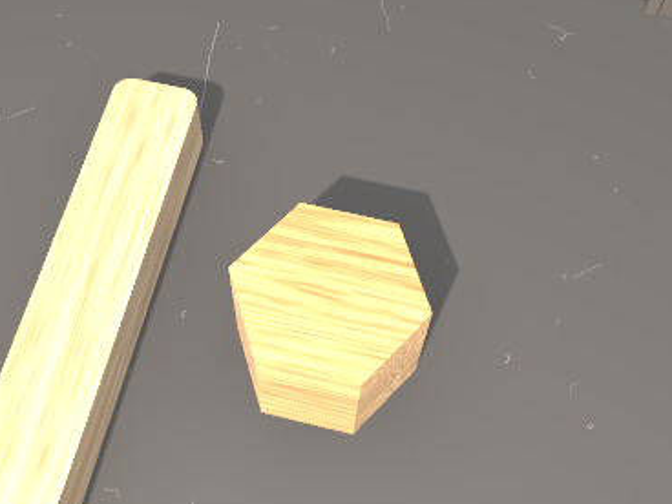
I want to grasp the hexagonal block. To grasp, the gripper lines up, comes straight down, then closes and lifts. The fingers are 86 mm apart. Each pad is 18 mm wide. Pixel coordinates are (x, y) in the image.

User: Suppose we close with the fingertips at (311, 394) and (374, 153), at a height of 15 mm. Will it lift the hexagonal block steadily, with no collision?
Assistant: No
